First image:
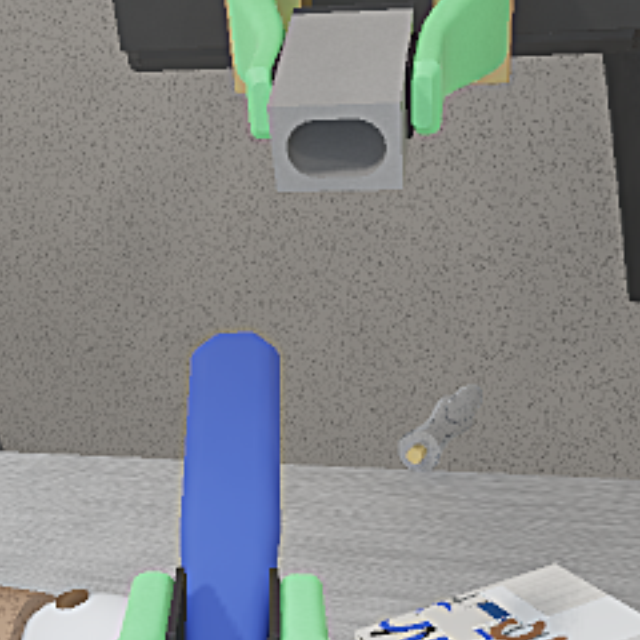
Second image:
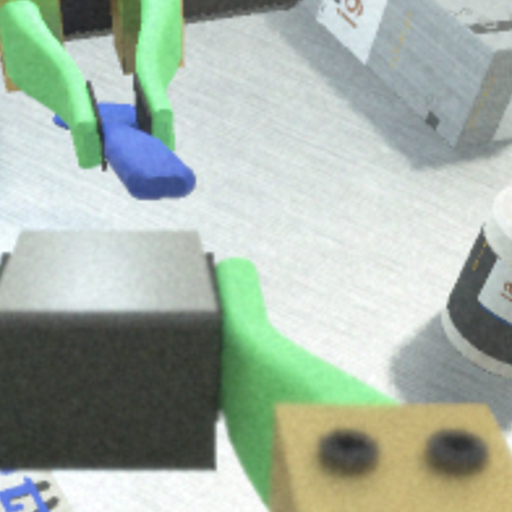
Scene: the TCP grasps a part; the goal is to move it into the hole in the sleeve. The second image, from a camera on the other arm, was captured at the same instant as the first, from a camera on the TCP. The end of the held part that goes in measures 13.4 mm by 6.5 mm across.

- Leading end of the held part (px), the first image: (235, 343)
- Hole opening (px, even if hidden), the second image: (109, 290)
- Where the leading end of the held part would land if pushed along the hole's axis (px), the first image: (286, 137)
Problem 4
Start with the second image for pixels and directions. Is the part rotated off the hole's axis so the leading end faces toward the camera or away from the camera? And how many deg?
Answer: 0°
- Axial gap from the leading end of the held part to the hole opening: 59.1 mm
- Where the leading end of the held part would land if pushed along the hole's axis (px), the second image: (176, 272)
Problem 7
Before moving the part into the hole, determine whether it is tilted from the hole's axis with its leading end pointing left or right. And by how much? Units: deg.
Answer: 8° right
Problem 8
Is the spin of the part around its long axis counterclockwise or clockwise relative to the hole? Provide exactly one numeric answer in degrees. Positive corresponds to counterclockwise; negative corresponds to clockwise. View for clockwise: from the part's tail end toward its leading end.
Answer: -2
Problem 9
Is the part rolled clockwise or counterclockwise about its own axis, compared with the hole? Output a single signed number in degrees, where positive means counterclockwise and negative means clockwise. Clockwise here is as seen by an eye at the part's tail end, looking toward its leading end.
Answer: -2
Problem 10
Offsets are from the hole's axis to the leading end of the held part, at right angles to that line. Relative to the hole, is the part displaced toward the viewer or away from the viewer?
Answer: Toward the viewer
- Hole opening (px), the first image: (336, 149)
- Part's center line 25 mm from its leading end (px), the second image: (145, 164)
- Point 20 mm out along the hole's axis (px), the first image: (324, 210)
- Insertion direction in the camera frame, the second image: [0.00, 0.28, -0.96]
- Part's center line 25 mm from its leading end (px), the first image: (232, 458)
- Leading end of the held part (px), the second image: (164, 186)
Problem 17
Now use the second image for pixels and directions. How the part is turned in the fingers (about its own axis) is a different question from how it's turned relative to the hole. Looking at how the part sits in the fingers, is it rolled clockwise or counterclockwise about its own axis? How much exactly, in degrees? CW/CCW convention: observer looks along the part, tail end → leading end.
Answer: 5° counterclockwise
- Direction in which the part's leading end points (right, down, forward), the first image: [0.00, -0.77, 0.63]
